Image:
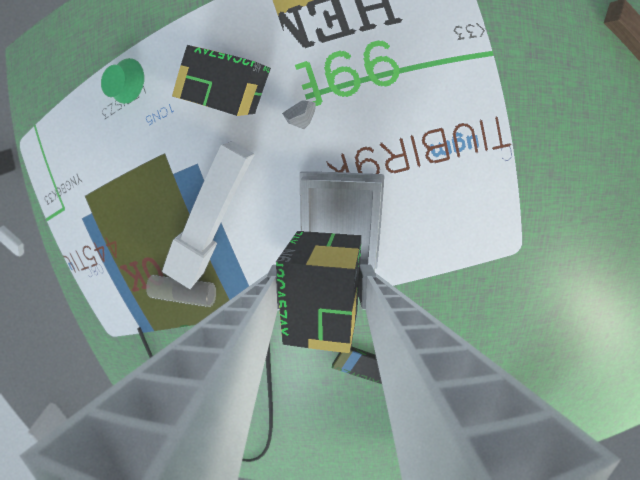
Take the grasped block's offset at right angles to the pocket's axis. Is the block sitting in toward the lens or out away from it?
out
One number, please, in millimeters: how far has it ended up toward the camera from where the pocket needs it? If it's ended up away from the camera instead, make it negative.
-5.8 mm
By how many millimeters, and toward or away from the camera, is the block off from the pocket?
5.8 mm away from the camera.
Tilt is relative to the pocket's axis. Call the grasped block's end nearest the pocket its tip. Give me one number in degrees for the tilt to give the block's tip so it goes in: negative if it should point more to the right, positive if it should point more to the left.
+5°
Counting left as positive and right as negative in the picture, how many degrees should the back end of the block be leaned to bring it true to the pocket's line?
-5°
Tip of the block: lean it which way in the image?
Left
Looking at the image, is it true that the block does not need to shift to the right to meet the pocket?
No
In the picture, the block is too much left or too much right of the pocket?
Too much left
